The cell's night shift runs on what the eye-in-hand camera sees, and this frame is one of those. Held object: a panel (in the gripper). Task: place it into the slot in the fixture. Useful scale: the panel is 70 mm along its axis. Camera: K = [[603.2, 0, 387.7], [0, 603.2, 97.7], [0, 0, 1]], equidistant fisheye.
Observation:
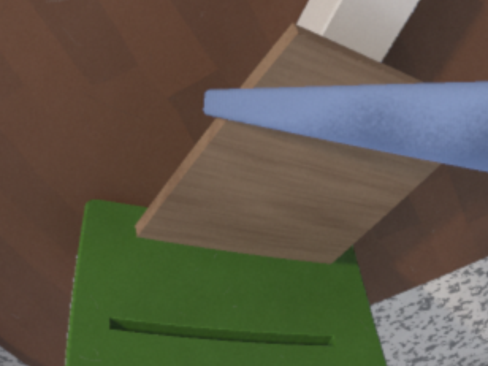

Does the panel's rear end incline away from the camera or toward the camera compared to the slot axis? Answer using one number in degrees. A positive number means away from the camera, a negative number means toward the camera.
3
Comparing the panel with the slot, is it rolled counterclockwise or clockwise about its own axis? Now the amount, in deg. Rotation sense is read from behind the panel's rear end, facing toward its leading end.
Counterclockwise, 13 degrees
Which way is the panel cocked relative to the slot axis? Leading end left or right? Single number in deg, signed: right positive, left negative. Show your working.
Leading end at (242, 248)
50 mm back along its center line: (351, 135)
If it were straight, that would be at (293, 109)
The difference has a component of 64.1 px right
At about 4.18 px/mm, that's 64.1 / 4.18 = 15.3 mm
Its rear end leans asin(15.3 / 50) = 18° that way, so its leading end points left
Answer: -18
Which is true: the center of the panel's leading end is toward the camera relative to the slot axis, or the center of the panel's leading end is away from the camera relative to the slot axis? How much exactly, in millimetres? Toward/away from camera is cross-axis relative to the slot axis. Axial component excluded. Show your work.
Leading end at (242, 248), slot at (226, 334)
Gap along the axis ≈ 20.7 mm
Pushed straight in, it lands at (227, 291)
Its miss has a component of 41.1 px away from the camera
Scale that way ≈ 2.6 px/mm
Offset = 41.1 / 2.6 = 15.8 mm
Answer: Away, 15.8 mm
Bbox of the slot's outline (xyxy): [109, 317, 335, 345]
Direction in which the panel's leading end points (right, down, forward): [-0.65, 0.67, 0.36]
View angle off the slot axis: 35 degrees
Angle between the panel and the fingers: 49 degrees
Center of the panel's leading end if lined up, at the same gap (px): (241, 293)
